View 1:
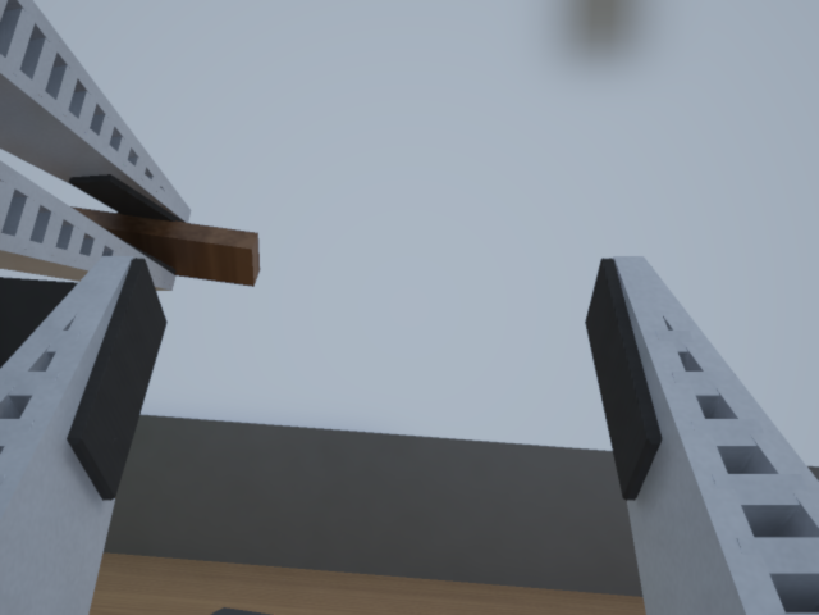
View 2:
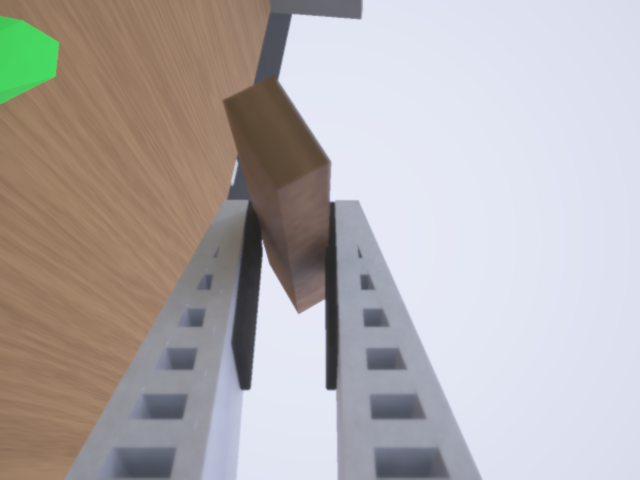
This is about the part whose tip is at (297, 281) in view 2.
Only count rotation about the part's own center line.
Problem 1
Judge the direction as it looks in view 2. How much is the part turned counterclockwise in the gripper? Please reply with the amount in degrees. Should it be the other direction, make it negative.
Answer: 30

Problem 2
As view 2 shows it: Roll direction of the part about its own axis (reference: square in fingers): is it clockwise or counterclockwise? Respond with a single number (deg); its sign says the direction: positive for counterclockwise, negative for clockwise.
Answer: 30

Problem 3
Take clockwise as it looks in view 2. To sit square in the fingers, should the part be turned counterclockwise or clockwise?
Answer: Clockwise
